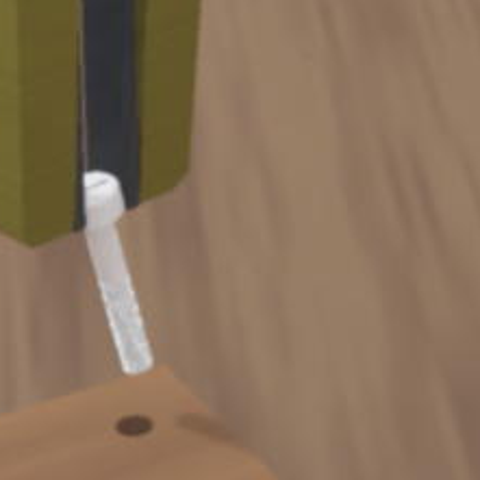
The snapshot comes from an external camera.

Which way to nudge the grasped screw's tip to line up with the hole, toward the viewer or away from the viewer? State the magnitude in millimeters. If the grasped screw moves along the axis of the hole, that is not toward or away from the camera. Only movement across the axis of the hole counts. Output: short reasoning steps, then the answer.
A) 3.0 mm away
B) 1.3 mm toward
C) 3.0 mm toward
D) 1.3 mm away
Lower end at x=138, y=365, hole at x=134, y=425
Gap along the axis ≈ 5.2 mm
Pushed straight in, it lands at x=142, y=409
Its miss has a component of 15.9 px away from the viewer
Scale that way ≈ 5.36 px/mm
Offset = 15.9 / 5.36 = 3.0 mm
=> C
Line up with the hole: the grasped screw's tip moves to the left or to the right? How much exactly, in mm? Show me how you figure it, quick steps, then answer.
Lower end at x=138, y=365, hole at x=134, y=425
Gap along the axis ≈ 5.2 mm
Pushed straight in, it lands at x=142, y=409
Its miss has a component of 8.9 px to the right
Scale that way ≈ 9.99 px/mm
Offset = 8.9 / 9.99 = 0.9 mm
=> 0.9 mm left
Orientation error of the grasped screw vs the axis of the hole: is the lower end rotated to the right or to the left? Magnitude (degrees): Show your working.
Lower end at x=138, y=365
20 mm back along its center line: x=93, y=204
If it were straight, that would be at x=123, y=188
The difference has a component of 31.2 px to the left
At about 10.44 px/mm, that's 31.2 / 10.44 = 3.0 mm
Its upper end leans asin(3.0 / 20) = 9° that way, so its lower end points to the right
=> 9 degrees right
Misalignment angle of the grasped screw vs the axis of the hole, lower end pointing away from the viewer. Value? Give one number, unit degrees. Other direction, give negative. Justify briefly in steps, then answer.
If it were straight, the grasped screw would be seen about 59° from end-on
It's seen about 53° from end-on
Its upper end leans 59 - 53 = 6° toward the viewer, so its lower end points away from the viewer
=> 6
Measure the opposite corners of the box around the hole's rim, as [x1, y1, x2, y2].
[114, 415, 154, 436]
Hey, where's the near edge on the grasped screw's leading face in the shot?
x=139, y=374
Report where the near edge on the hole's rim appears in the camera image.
x=135, y=436
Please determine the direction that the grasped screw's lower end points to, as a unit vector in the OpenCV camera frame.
[0.23, 0.77, 0.60]
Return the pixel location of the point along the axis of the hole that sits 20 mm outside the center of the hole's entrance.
x=119, y=251
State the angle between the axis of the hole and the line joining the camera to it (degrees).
57
